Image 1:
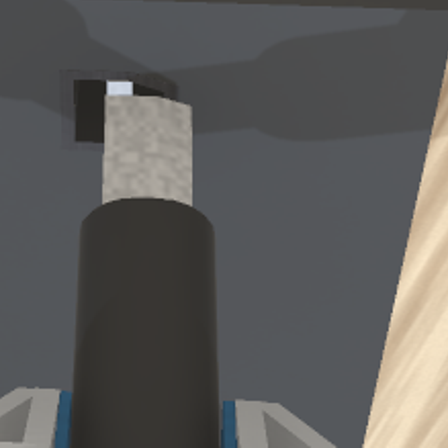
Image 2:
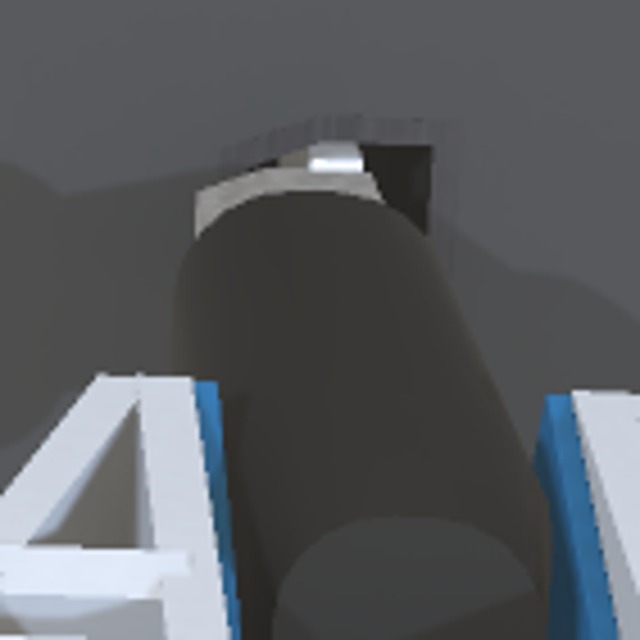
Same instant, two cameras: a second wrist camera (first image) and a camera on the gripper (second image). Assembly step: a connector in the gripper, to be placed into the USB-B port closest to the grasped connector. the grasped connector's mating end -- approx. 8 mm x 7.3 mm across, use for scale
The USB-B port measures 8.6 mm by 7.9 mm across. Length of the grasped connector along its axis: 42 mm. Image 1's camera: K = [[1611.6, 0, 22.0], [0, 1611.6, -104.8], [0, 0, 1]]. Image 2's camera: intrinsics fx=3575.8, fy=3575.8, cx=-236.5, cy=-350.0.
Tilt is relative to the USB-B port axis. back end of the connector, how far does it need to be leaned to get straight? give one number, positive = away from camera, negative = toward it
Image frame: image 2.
+3°
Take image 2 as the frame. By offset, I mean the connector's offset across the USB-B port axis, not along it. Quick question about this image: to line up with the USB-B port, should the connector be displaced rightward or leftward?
It should be displaced rightward.
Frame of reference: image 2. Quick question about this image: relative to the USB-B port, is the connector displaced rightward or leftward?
It's displaced leftward.
